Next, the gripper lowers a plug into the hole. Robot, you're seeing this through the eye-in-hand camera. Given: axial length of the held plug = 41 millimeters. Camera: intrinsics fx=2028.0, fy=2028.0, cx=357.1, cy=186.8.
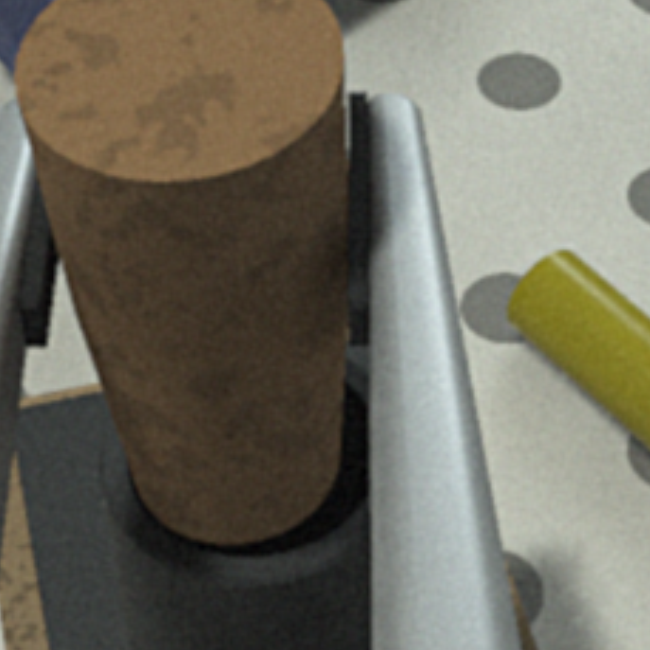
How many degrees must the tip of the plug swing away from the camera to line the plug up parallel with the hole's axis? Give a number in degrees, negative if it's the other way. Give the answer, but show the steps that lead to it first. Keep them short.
If it were straight, the plug would be seen about 37° from end-on
It's seen about 35° from end-on
Its back end leans 37 - 35 = 2° toward the camera, so its tip points away from the camera
Final answer: -2
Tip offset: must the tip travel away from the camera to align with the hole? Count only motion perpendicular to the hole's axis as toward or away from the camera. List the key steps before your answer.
Tip at (236, 455), hole at (254, 450)
Gap along the axis ≈ 1.5 mm
Pushed straight in, it lands at (237, 467)
Its miss has a component of 15.2 px toward the camera
Scale that way ≈ 10.7 px/mm
Offset = 15.2 / 10.7 = 1.4 mm
Final answer: yes
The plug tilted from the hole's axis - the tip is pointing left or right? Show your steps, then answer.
Tip at (236, 455)
30 mm back along its center line: (197, 184)
If it were straight, that would be at (209, 175)
The difference has a component of 12.7 px left
At about 15.64 px/mm, that's 12.7 / 15.64 = 0.8 mm
Its back end leans asin(0.8 / 30) = 2° that way, so its tip points right
Final answer: right
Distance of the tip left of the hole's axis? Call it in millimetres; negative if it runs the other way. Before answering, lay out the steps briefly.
Tip at (236, 455), hole at (254, 450)
Gap along the axis ≈ 1.5 mm
Pushed straight in, it lands at (237, 467)
Its miss has a component of 18.1 px left
Scale that way ≈ 13.25 px/mm
Offset = 18.1 / 13.25 = 1.4 mm
Final answer: 1.4
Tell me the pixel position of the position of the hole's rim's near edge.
(264, 556)
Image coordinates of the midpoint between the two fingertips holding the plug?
(211, 112)
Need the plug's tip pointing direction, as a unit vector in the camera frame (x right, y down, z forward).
[0.04, 0.68, 0.74]
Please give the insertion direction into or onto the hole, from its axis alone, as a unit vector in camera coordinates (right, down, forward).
[0.01, 0.69, 0.72]
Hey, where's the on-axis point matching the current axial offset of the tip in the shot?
(253, 438)
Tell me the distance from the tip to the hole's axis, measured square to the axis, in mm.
2.0
